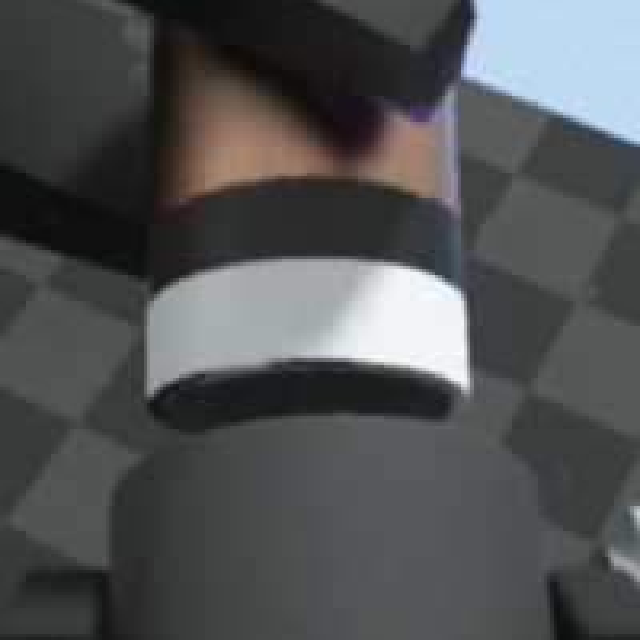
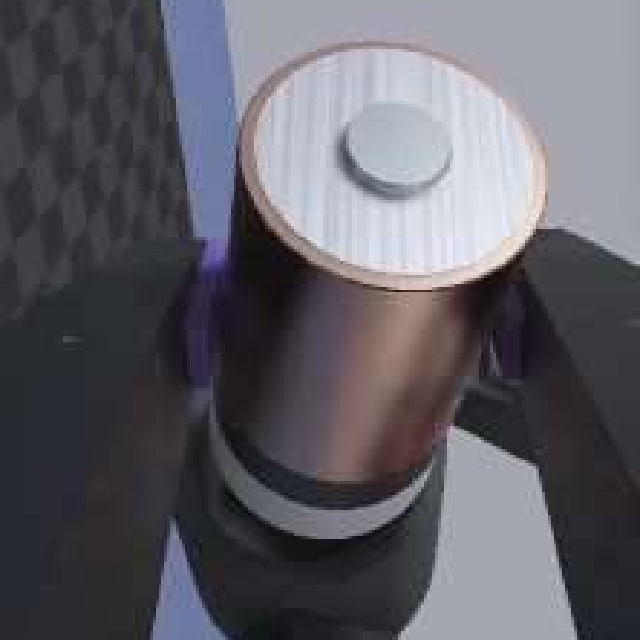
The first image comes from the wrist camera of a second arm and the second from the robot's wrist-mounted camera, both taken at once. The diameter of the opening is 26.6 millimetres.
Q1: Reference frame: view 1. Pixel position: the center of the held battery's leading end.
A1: [307, 410]
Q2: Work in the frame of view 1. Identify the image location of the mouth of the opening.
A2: [322, 498]
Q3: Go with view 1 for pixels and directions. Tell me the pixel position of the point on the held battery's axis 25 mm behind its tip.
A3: [301, 128]
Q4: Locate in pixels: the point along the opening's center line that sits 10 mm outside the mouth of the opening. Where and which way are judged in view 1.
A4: [317, 385]
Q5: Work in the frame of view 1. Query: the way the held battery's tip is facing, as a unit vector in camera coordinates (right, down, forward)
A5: [0.01, 0.95, -0.30]
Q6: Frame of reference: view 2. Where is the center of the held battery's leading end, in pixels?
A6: [324, 423]
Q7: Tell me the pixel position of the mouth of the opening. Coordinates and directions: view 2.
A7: [303, 439]
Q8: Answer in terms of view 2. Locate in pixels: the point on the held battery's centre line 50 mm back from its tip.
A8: [395, 152]
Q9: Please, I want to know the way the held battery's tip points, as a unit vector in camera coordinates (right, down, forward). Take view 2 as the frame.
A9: [-0.14, 0.68, 0.72]
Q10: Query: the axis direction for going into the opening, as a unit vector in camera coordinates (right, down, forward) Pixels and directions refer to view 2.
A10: [0.01, 0.68, 0.73]
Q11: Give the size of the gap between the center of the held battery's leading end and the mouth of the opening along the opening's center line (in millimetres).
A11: 6.5 mm
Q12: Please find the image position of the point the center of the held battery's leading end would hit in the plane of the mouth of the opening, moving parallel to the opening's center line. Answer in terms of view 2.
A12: [326, 448]
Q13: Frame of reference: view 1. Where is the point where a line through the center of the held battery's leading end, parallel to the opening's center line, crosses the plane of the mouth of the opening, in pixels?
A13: [310, 486]
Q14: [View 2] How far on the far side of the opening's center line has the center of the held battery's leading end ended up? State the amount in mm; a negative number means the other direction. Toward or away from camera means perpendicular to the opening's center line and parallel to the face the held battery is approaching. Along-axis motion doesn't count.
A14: -1.4
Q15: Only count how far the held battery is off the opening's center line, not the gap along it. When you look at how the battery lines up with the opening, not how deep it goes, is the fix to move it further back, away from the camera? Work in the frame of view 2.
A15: Yes
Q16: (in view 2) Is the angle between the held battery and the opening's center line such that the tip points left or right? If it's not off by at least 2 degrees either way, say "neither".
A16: Left
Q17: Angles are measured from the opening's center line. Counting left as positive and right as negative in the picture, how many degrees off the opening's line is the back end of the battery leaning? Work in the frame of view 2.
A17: -9°
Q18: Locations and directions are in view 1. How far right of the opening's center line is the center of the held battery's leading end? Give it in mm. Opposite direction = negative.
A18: -0.9
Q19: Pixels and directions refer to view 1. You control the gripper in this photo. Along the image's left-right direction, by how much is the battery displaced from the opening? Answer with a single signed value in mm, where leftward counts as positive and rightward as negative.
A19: +0.9 mm
